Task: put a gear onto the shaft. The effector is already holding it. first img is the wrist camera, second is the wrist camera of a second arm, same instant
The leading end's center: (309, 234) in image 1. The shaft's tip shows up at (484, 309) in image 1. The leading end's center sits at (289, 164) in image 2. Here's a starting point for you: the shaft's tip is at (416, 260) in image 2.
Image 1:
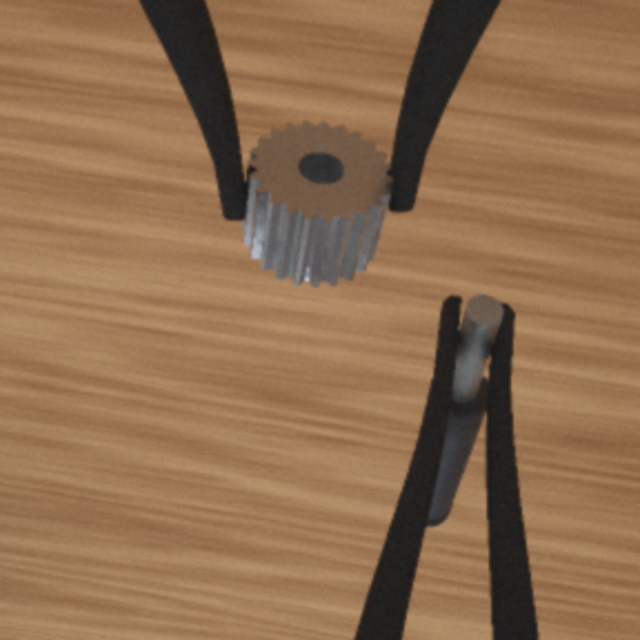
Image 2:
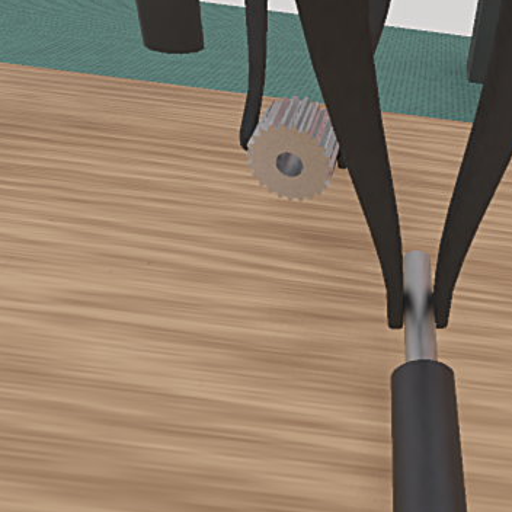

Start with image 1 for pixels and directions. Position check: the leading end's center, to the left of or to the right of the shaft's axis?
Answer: left
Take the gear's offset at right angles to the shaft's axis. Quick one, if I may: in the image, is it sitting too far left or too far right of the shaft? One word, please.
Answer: left
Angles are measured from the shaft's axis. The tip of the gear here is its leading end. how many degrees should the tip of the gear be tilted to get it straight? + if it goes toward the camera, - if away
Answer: -6°
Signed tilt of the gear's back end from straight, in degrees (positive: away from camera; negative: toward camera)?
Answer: +6°
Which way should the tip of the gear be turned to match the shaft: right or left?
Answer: Right
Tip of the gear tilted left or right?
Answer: Left
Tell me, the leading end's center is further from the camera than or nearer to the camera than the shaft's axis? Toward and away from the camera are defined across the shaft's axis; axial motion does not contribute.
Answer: nearer
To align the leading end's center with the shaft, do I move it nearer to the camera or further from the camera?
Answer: further
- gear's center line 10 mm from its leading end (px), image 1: (316, 194)
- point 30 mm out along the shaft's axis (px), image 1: (512, 216)
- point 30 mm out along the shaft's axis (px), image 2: (412, 184)
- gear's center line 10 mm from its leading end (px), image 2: (297, 146)
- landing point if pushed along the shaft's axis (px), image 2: (278, 237)
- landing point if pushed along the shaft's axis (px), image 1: (310, 319)
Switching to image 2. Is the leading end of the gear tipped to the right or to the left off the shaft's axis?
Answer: left
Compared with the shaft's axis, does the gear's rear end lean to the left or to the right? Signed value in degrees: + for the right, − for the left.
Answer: 7
